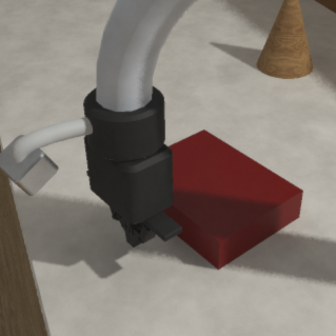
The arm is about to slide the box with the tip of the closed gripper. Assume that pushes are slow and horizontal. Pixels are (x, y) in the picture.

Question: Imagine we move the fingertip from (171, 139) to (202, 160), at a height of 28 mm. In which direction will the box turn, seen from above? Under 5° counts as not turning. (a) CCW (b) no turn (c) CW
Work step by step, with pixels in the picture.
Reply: In the picture, it goes mostly right.
The center of mass is at (210, 192). Projected to the push's height, it's at (210, 184).
The push's line passes above the center of mass.
Pushing right, above the center of mass, turns it clockwise.
Answer: c
